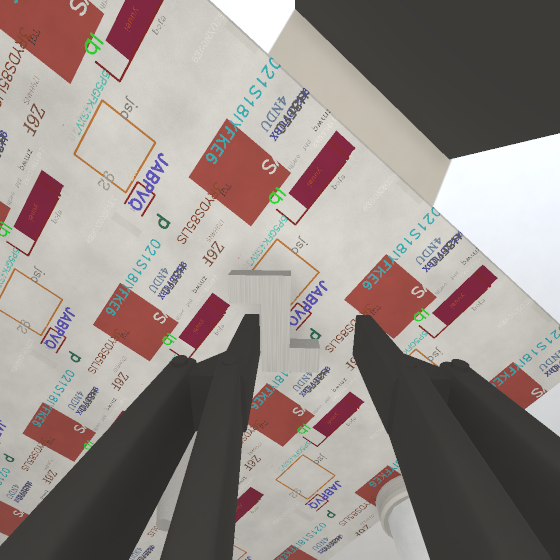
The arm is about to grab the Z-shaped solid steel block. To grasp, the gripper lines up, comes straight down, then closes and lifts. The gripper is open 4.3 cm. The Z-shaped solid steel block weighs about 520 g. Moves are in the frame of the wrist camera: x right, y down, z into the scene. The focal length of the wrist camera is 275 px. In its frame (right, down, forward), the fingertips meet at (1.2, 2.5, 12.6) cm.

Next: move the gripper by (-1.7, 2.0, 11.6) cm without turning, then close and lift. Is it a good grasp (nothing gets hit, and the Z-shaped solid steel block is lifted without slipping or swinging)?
No

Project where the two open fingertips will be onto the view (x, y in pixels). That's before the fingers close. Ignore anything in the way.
(249, 330) and (298, 331)

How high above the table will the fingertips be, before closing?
2.2 cm
